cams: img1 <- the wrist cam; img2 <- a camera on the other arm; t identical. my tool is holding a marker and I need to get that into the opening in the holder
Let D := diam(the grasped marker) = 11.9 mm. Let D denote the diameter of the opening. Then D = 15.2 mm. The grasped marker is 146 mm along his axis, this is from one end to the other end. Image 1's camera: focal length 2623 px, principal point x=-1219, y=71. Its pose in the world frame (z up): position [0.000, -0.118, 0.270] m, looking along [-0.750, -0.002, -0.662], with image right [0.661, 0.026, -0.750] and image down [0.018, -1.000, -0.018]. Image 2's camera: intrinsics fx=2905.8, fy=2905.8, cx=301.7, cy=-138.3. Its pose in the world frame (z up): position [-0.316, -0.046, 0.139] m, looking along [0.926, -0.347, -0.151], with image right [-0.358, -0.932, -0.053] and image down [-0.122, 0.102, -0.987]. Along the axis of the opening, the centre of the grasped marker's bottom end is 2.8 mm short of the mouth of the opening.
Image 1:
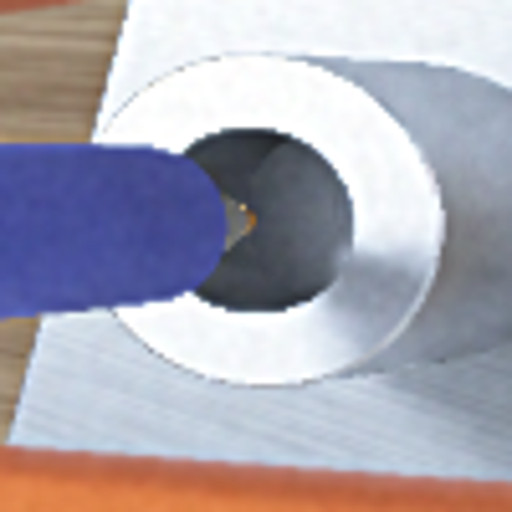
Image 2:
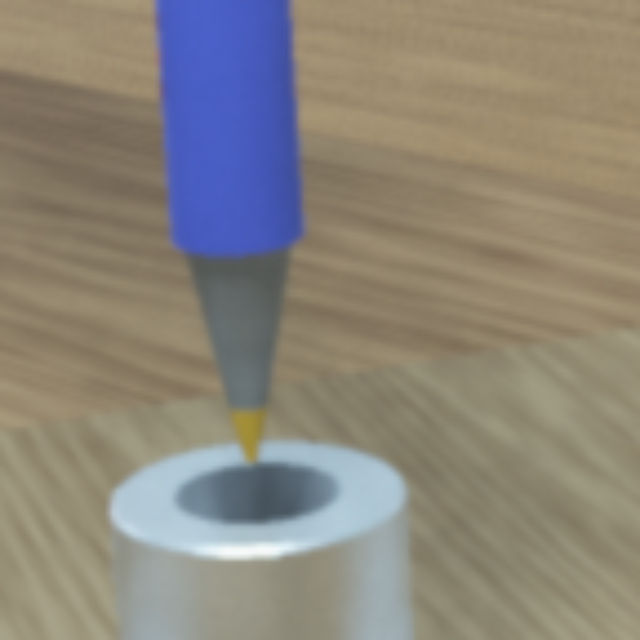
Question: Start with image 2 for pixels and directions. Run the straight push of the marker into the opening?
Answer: Yes. It's lined up and straight, so push it straight in.
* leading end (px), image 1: x=248, y=219
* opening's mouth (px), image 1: x=249, y=220
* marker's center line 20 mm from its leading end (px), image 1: x=145, y=224
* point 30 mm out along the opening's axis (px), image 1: x=91, y=228
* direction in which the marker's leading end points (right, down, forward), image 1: [0.75, 0.02, 0.66]
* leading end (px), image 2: x=251, y=460
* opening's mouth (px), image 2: x=257, y=492
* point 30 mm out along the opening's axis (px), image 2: x=239, y=169
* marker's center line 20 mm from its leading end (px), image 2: x=238, y=246
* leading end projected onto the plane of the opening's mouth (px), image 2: x=253, y=489
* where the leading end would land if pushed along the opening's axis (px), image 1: x=261, y=219
